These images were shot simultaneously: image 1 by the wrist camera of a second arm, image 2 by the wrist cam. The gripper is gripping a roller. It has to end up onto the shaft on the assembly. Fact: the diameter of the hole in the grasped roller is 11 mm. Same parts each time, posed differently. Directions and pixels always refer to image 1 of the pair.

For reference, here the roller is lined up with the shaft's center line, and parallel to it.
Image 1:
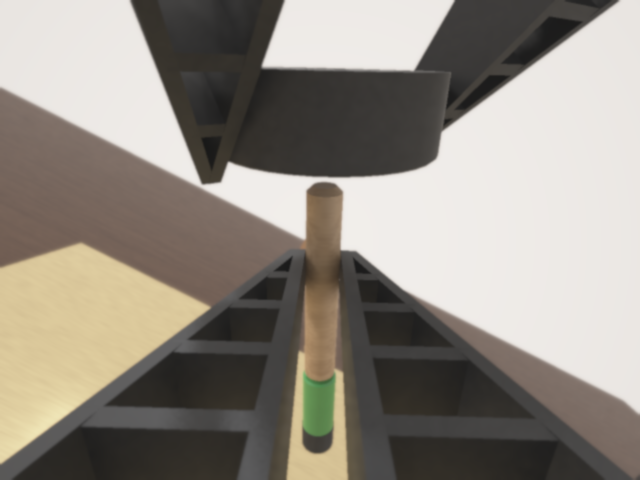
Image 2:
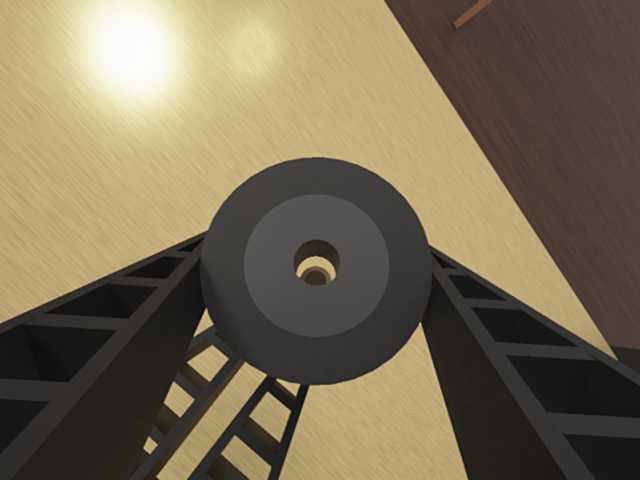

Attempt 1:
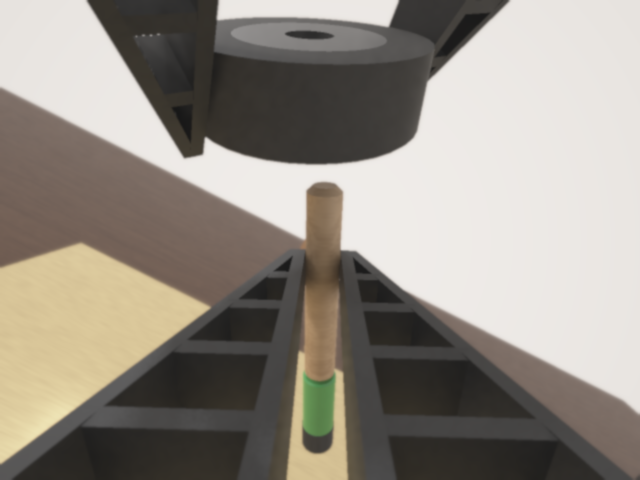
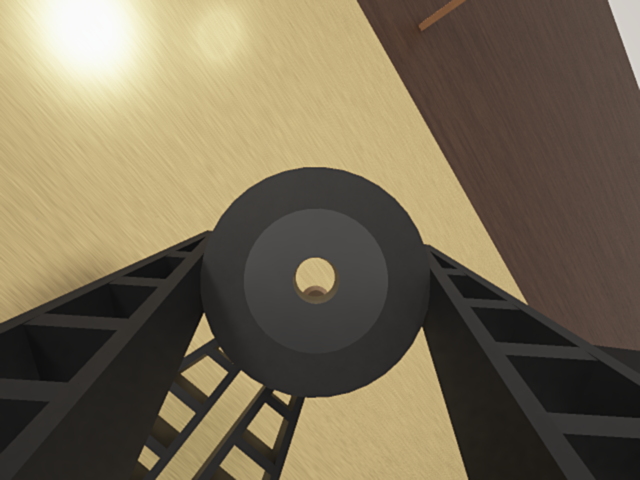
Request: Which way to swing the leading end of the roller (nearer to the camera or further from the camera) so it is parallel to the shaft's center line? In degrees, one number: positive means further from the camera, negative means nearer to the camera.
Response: -12.3
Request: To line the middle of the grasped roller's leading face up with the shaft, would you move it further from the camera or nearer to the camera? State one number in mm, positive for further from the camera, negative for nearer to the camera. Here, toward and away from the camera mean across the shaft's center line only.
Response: -2.7
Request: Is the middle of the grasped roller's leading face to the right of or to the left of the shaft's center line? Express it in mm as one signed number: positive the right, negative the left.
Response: -4.9
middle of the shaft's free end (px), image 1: x=325, y=185
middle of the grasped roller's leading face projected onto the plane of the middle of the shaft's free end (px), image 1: x=306, y=181
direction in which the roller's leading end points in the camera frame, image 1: [-0.05, 0.80, 0.60]

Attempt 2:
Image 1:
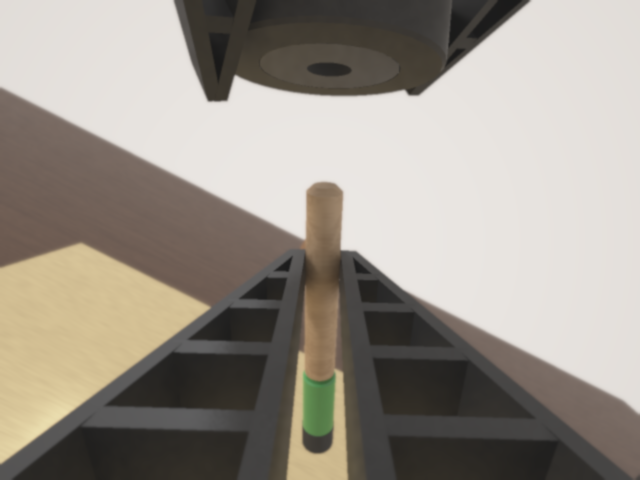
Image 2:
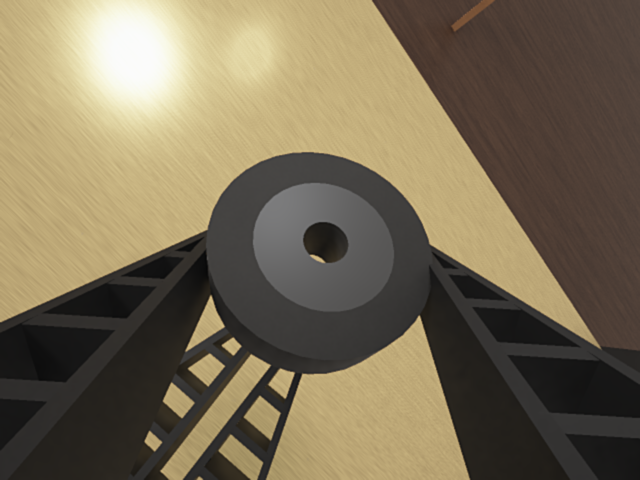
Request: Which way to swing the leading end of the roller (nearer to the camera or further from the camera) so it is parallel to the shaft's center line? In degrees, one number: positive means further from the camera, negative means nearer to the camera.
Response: 17.3
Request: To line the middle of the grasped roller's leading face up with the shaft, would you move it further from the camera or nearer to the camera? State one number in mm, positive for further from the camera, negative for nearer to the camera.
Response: -5.0
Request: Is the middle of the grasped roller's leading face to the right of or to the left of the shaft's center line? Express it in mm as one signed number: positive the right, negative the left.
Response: 0.2
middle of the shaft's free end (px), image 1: x=325, y=185
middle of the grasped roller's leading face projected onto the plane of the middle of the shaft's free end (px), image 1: x=325, y=179
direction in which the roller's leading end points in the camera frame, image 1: [-0.05, 0.99, 0.13]
